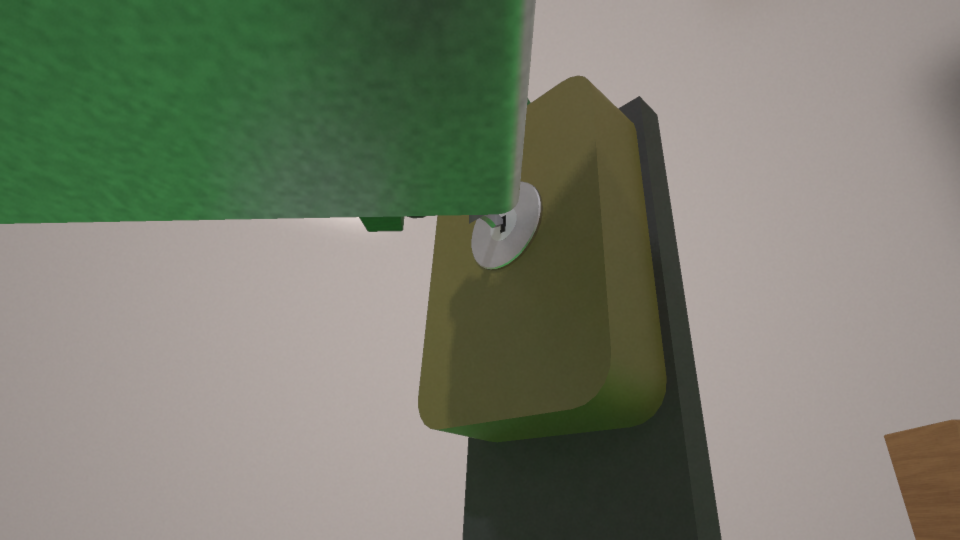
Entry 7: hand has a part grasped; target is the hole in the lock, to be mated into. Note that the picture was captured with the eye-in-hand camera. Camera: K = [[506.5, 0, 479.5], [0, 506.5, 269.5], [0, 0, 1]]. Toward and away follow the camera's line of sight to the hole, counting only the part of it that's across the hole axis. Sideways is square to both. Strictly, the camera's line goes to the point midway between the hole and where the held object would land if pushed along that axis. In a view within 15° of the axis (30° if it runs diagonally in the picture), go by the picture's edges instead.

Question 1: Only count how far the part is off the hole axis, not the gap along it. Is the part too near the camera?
No

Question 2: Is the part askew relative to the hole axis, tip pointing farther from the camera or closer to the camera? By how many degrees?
closer, 4°

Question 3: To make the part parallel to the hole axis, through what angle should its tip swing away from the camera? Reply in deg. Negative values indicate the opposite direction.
4

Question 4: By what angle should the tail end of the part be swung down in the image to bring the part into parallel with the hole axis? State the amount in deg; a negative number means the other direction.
-4
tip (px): (500, 222)
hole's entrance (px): (503, 224)
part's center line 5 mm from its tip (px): (489, 217)
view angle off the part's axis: 58°

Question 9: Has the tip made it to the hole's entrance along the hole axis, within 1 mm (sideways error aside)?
yes
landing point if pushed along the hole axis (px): (501, 223)
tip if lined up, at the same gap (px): (502, 223)
